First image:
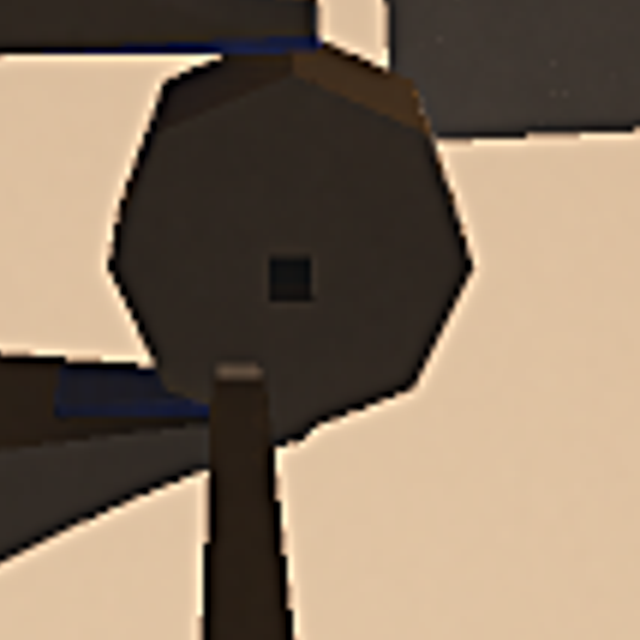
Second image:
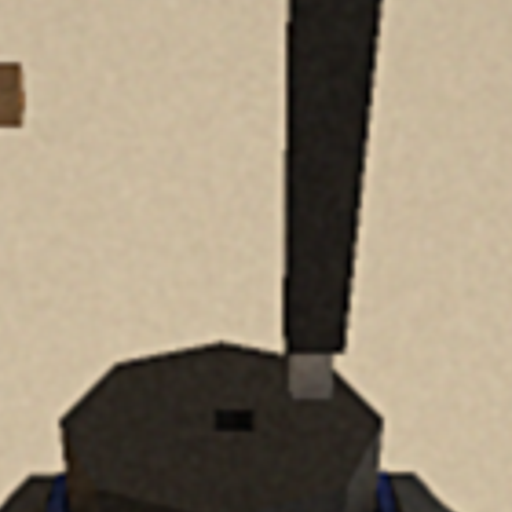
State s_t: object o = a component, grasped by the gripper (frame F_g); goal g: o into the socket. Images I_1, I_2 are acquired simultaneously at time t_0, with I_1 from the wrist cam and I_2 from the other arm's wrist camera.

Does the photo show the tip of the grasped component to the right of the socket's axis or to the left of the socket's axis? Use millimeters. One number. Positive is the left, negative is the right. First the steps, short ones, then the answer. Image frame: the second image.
Leading end at (310, 389), socket at (233, 419)
Gap along the axis ≈ 6.2 mm
Pushed straight in, it lands at (307, 445)
Its miss has a component of 74.1 px to the right
Scale that way ≈ 10.26 px/mm
Offset = 74.1 / 10.26 = 7.2 mm
Final answer: -7.2
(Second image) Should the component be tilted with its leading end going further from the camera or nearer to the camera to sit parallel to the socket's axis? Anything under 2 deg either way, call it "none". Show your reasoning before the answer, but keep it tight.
Leading end at (310, 389)
30 mm back along its center line: (330, 43)
If it were straight, that would be at (328, 45)
The difference has a component of 2.0 px further from the camera
At about 3.54 px/mm, that's 2.0 / 3.54 = 0.6 mm
Its tail end leans asin(0.6 / 30) = 1° that way, so its leading end points nearer to the camera
Final answer: none
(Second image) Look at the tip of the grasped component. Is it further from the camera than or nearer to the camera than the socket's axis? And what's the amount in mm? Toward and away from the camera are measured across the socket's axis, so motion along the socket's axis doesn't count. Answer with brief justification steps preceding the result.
The second image: leading end at (310, 389), socket at (233, 419)
The first image: leading end at (238, 384), socket at (290, 280)
Let g be the gap along the axis, d the offset away from the second image's camera, and s the offset to the right in the second image
s ≈ 7.2 mm
In the second image it looks 2.8 mm out along the axis: 0.84 g + 0.54 d - 0.02 s = 2.8
In the first image it looks -5.1 mm across the axis (right is positive): 0.99 d - 0.11 s = -5.1
Solving: g = 6.3 mm, d = -4.4 mm
Final answer: Nearer, 4.4 mm
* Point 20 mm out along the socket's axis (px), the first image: (295, 373)
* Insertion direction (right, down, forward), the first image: [-0.01, -0.59, 0.81]
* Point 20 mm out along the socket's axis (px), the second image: (234, 226)
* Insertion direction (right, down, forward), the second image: [0.00, 0.79, 0.62]
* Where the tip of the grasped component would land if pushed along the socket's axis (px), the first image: (238, 355)
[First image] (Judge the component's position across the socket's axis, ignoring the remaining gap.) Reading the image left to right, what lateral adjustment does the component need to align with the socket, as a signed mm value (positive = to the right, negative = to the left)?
+4.8 mm
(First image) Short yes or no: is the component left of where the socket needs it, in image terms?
Yes
